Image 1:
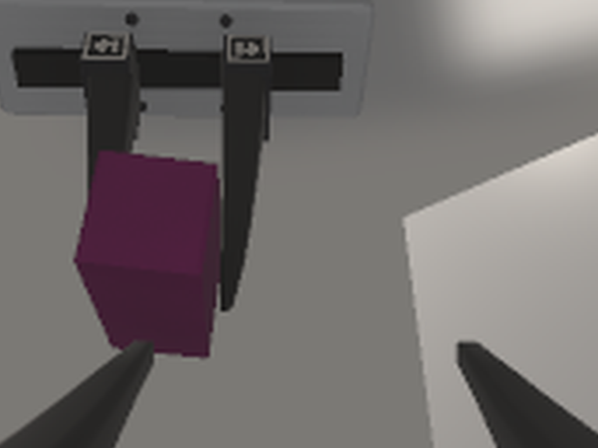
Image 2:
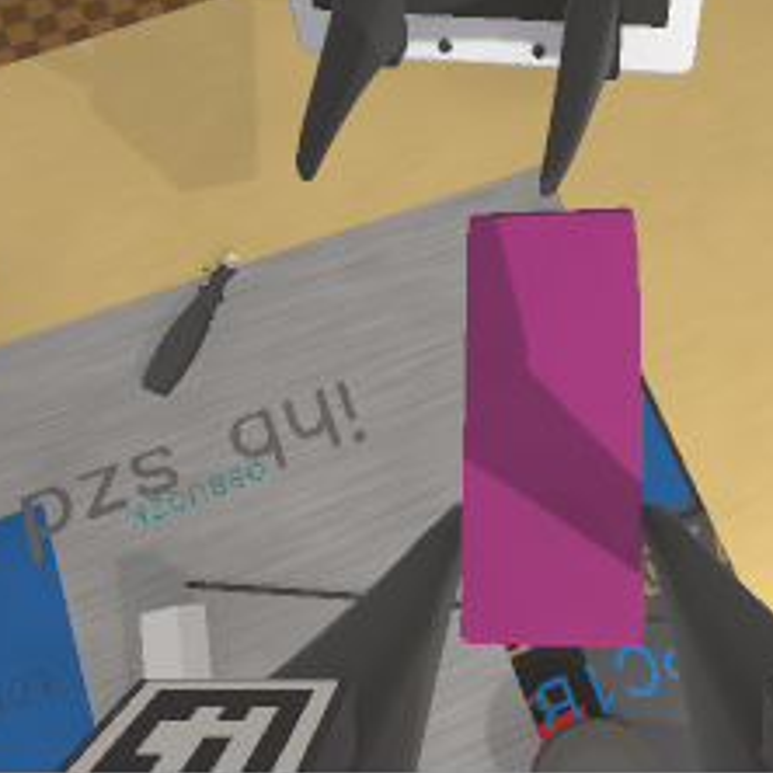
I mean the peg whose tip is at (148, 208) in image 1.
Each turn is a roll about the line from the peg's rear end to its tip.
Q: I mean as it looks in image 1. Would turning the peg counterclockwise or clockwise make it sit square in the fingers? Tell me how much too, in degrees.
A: counterclockwise, 7°
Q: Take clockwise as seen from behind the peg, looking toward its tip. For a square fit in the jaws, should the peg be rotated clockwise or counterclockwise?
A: clockwise
